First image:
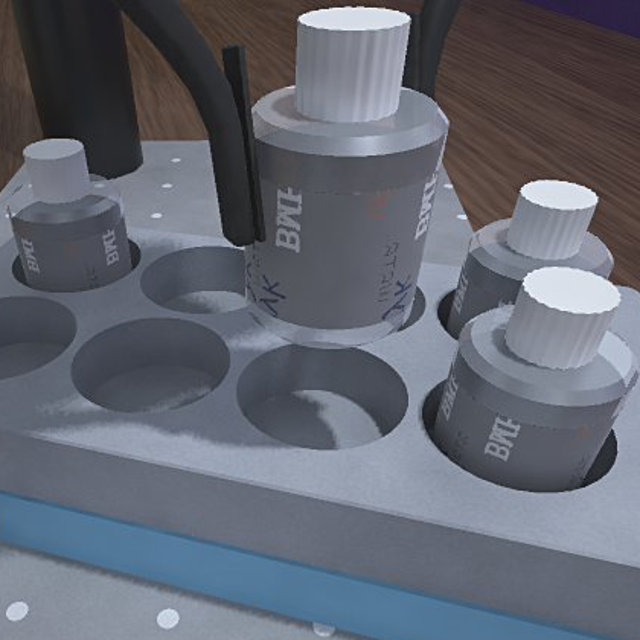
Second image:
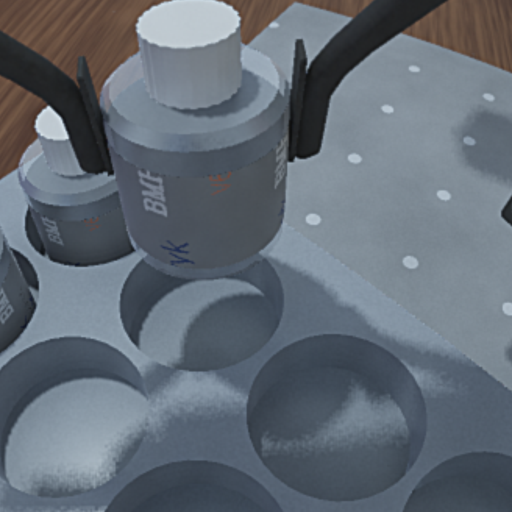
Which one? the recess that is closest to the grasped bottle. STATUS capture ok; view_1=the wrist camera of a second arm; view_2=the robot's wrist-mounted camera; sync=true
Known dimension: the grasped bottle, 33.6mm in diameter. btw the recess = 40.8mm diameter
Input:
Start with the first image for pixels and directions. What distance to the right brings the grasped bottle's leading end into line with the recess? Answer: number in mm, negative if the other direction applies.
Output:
0.5

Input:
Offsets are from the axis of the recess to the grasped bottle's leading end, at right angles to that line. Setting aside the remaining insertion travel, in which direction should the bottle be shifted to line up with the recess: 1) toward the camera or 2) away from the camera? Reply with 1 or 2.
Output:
2

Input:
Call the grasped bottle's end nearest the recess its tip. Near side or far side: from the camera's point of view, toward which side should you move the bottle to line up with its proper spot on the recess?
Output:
Far side
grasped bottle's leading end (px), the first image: (326, 307)
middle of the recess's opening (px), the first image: (321, 390)
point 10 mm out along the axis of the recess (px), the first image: (324, 356)
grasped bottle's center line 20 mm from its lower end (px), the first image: (335, 212)
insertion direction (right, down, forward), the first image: [0.03, 0.71, 0.71]
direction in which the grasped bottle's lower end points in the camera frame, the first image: [0.03, 0.71, 0.71]
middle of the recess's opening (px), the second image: (201, 298)
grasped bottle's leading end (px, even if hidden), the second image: (205, 223)
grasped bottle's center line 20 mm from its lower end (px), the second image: (200, 155)
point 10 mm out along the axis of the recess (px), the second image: (198, 273)
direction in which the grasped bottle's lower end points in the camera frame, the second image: [0.09, 0.56, 0.82]
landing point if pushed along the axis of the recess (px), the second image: (211, 290)
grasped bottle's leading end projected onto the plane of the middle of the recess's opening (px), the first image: (317, 399)
